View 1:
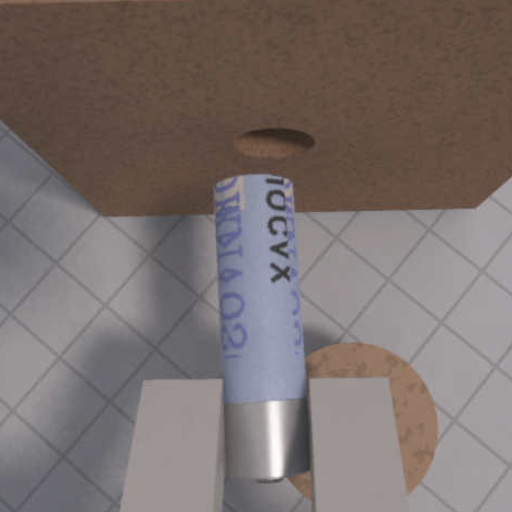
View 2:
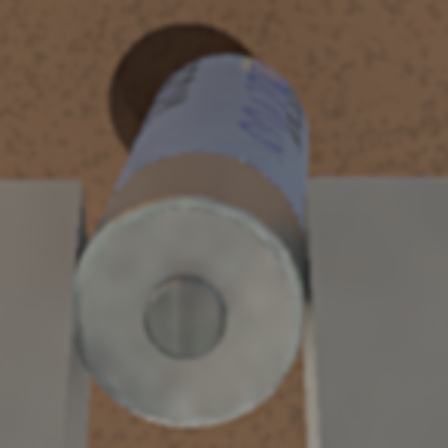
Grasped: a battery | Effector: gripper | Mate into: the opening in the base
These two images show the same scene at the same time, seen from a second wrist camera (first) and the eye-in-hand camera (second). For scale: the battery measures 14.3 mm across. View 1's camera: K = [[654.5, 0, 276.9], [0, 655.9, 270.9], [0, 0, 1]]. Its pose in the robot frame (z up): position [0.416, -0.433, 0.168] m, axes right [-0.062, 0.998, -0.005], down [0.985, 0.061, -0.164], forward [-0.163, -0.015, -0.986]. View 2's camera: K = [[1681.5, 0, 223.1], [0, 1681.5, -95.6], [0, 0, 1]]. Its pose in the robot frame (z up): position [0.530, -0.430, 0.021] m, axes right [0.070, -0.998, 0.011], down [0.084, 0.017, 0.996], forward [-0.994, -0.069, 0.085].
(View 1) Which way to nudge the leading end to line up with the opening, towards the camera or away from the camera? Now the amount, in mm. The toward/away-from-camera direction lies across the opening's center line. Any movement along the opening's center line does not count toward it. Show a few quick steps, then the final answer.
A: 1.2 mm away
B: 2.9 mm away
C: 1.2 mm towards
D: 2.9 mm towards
Leading end at (253, 185), opening at (273, 143)
Gap along the axis ≈ 8.1 mm
Pushed straight in, it lands at (252, 141)
Its miss has a component of 2.3 px towards the camera
Scale that way ≈ 1.96 px/mm
Offset = 2.3 / 1.96 = 1.2 mm
So: A
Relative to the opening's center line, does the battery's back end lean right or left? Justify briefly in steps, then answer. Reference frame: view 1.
Leading end at (253, 185)
50 mm back along its center line: (269, 473)
If it were straight, that would be at (257, 473)
The difference has a component of 11.5 px right
At about 5.97 px/mm, that's 11.5 / 5.97 = 1.9 mm
Its back end leans asin(1.9 / 50) = 2° that way, so its leading end points left
So: right
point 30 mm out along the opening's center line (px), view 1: (277, 306)
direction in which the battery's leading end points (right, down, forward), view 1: [-0.06, -0.99, 0.16]
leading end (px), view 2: (228, 133)
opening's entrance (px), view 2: (188, 101)
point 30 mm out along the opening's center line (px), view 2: (174, 180)
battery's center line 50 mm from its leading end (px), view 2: (186, 313)
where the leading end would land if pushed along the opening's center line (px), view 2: (229, 114)
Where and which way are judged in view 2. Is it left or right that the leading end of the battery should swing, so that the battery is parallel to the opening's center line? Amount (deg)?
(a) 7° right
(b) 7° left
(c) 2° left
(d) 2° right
c
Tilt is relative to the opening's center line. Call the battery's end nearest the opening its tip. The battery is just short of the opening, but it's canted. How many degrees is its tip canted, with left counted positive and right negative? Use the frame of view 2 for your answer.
-2°
